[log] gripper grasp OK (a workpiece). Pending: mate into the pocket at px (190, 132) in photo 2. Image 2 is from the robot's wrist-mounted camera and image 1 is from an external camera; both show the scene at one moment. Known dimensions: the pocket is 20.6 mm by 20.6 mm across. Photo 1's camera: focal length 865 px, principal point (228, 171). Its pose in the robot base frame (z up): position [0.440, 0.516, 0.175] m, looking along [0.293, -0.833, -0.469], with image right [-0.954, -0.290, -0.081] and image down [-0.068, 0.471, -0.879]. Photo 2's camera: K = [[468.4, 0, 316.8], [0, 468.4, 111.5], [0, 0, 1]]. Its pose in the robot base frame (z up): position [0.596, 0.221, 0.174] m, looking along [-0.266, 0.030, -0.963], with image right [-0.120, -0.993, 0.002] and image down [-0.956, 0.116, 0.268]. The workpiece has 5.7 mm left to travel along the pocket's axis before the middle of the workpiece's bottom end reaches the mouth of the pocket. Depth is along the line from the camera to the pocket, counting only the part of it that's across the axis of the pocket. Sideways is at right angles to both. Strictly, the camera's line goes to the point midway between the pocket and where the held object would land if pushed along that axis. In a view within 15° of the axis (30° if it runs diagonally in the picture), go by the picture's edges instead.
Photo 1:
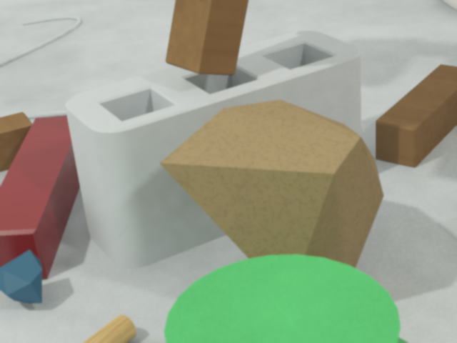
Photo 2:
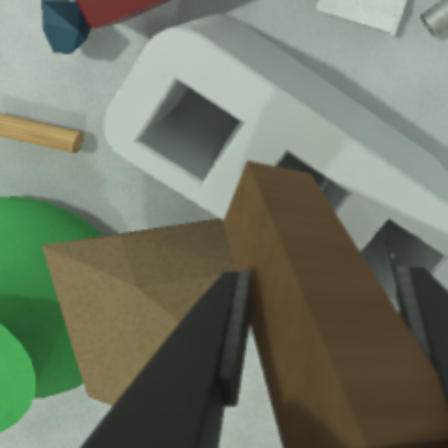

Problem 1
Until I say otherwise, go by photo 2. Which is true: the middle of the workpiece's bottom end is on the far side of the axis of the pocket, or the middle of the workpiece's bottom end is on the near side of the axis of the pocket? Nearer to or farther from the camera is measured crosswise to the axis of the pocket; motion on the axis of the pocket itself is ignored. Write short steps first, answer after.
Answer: Photo 2: tip at (266, 195), pocket at (190, 132)
Photo 1: tip at (199, 69), pocket at (137, 102)
Let g be the gap along the axis, d the offset away from photo 2's camera, and s the offset to the right in photo 2
s ≈ 25.3 mm
In photo 2 it looks 0.7 mm out along the axis: 0.4 g + 0.89 d - 0.23 s = 0.7
In photo 1 it looks 8.8 mm out along the axis: 0.92 g - 0.33 d + 0.2 s = 8.8
Solving: g = 5.8 mm, d = 4.7 mm
=> far side

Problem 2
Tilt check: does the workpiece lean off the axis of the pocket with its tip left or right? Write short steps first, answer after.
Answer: Tip at (266, 195)
50 mm back along its center line: (335, 353)
If it were straight, that would be at (235, 333)
The difference has a component of 104.1 px right
At about 5.9 px/mm, that's 104.1 / 5.9 = 17.6 mm
Its tail end leans asin(17.6 / 50) = 21° that way, so its tip points left
=> left

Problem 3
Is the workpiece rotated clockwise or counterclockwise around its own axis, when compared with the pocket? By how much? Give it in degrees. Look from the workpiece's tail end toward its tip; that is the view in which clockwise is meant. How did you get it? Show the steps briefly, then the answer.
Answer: Across its tip, its midline runs from (237, 190) to (295, 200)
Matched to the pocket, that would run from (240, 183) to (291, 206)
So it's rolled about 13° counterclockwise
=> counterclockwise, 13°

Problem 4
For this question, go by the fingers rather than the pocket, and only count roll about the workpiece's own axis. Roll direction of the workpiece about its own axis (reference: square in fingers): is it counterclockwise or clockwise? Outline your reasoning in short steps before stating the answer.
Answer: Across its tip, its midline runs from (237, 190) to (295, 200)
Square in the fingers, that would run from (235, 202) to (297, 189)
So it's rolled about 25° clockwise
=> clockwise
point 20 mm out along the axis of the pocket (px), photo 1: (129, 49)
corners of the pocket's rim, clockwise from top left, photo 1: (98, 101), (150, 86), (176, 103), (122, 120)
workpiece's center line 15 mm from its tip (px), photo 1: (207, 28)
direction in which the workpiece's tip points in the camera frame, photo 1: [-0.18, 0.95, 0.24]
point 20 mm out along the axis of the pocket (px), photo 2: (167, 160)
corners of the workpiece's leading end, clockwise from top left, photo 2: (248, 161), (306, 174), (284, 226), (226, 217)
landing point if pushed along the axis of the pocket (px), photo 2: (269, 186)
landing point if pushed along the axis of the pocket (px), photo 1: (201, 84)

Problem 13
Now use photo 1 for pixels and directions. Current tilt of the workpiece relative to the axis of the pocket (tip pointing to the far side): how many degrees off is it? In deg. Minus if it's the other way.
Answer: -13

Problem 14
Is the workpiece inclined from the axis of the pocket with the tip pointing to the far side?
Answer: no

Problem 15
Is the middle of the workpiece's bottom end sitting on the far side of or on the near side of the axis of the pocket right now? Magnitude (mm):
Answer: far side, 10.0 mm

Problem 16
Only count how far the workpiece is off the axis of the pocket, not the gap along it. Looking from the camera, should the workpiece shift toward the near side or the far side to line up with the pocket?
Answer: Near side
